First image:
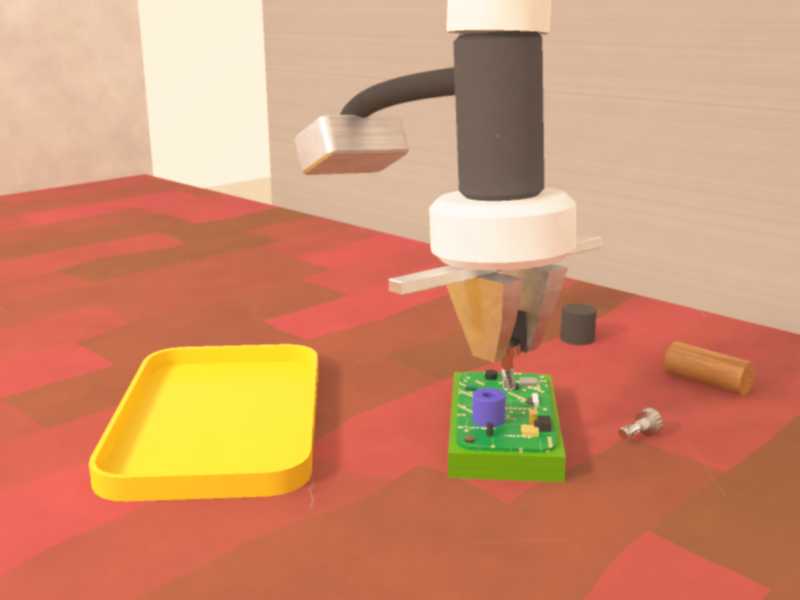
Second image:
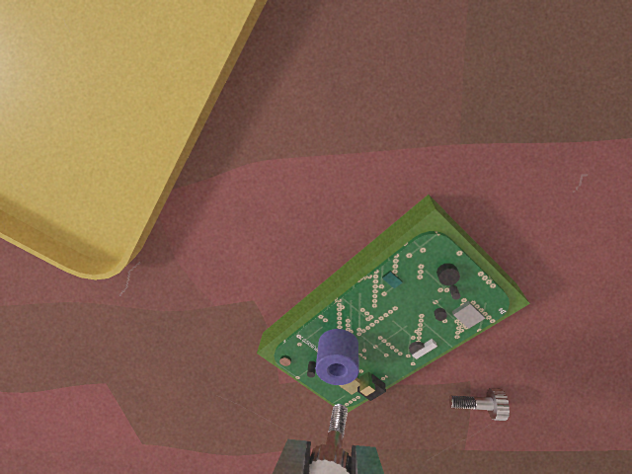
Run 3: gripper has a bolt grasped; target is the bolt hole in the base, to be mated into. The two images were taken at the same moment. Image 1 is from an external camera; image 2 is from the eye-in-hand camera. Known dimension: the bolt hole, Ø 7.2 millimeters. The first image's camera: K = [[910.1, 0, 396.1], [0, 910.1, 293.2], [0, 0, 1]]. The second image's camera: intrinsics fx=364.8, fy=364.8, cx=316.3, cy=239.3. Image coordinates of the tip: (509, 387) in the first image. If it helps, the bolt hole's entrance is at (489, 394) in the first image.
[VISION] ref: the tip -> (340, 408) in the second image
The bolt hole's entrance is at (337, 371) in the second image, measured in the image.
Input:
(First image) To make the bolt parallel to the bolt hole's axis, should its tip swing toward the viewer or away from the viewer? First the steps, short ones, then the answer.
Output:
If it were straight, the bolt would be seen about 66° from end-on
It's seen about 62° from end-on
Its tail end leans 66 - 62 = 4° toward the viewer, so its tip points away from the viewer
Answer: Toward
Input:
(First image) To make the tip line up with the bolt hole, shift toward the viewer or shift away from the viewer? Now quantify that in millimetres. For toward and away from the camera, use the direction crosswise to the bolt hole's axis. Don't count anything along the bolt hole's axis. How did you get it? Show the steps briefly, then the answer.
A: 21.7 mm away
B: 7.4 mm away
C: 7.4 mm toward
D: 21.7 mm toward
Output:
The first image: tip at (509, 387), bolt hole at (489, 394)
The second image: tip at (340, 408), bolt hole at (337, 371)
Let g be the gap along the axis, d the offset away from the first image's camera, and s the offset to the right in the first image
s ≈ 10.0 mm
In the first image it looks 3.9 mm out along the axis: 0.91 g + 0.41 d = 3.9
In the second image it looks 13.9 mm out along the axis: 0.75 g - 0.48 d + 0.46 s = 13.9
Solving: g = 7.6 mm, d = -7.4 mm
Answer: B
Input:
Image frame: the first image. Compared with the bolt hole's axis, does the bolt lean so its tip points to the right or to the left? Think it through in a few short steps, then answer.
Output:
Tip at (509, 387)
10 mm back along its center line: (507, 369)
If it were straight, that would be at (509, 369)
The difference has a component of 2.0 px to the left
At about 2.0 px/mm, that's 2.0 / 2.0 = 1.0 mm
Its tail end leans asin(1.0 / 10) = 6° that way, so its tip points to the right
Answer: Right
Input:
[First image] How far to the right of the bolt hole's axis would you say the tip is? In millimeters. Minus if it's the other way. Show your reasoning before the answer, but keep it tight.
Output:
Tip at (509, 387), bolt hole at (489, 394)
Gap along the axis ≈ 7.7 mm
Pushed straight in, it lands at (508, 401)
Its miss has a component of 19.6 px to the right
Scale that way ≈ 1.96 px/mm
Offset = 19.6 / 1.96 = 10.0 mm
Answer: 10.0
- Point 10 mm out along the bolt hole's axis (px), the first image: (489, 376)
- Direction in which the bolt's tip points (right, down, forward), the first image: [0.12, 0.92, 0.37]
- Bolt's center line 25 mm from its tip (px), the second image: (328, 472)
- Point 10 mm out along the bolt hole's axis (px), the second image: (336, 392)
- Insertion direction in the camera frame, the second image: [0.09, -0.48, 0.87]
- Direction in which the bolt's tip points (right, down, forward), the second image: [0.21, -0.46, 0.86]
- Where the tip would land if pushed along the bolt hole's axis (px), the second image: (341, 392)
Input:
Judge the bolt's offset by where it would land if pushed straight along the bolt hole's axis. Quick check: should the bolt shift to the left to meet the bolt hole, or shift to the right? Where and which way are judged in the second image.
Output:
It should shift to the left.
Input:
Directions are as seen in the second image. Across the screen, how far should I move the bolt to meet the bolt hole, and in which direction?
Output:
1.9 mm to the left
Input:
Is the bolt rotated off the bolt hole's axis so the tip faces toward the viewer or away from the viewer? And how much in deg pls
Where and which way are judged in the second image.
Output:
Away, 1°
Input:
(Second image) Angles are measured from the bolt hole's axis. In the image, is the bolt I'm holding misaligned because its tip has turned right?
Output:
Yes
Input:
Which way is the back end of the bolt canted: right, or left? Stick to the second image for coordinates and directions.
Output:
It's canted left.
